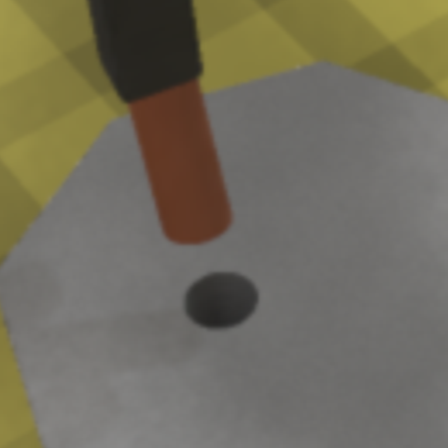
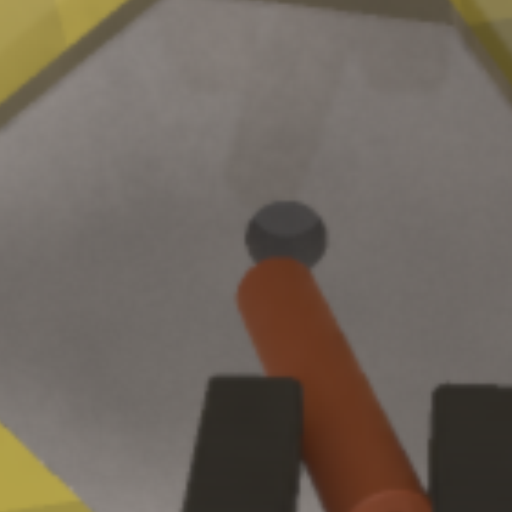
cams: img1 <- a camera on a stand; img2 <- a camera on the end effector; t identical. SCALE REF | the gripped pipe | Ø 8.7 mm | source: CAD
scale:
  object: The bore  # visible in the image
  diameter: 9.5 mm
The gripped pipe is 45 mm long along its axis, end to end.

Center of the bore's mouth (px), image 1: [221, 300]
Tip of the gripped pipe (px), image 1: [197, 222]
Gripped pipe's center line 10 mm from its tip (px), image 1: [180, 156]
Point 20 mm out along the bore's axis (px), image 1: [201, 195]
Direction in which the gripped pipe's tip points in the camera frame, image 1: [0.14, 0.75, 0.65]
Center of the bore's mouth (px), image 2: [286, 239]
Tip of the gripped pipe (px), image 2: [276, 295]
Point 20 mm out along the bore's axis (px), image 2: [286, 320]
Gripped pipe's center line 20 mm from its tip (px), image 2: [320, 387]
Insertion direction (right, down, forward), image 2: [-0.02, -0.57, 0.82]
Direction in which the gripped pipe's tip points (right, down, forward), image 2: [-0.24, -0.56, 0.79]
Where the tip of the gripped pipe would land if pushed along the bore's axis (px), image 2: [277, 228]
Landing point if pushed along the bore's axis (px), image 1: [214, 309]
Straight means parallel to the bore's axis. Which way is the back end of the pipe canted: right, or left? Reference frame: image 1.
It's canted left.
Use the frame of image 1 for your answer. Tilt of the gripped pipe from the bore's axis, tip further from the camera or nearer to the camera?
Nearer
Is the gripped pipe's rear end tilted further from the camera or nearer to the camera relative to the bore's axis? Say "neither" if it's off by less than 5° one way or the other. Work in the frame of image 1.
Further
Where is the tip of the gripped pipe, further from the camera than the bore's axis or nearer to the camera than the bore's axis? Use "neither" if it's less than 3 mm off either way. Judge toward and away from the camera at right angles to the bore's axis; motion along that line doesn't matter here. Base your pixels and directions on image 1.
neither
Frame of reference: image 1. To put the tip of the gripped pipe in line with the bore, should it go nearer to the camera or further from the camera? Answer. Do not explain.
Further
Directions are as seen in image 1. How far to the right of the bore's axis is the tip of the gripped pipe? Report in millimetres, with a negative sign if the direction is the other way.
-1.0
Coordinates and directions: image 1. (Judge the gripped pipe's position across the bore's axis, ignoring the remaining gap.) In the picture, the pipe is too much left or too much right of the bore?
Too much left
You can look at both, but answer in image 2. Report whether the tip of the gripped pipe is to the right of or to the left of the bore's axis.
Left
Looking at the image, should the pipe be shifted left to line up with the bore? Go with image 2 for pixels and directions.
No
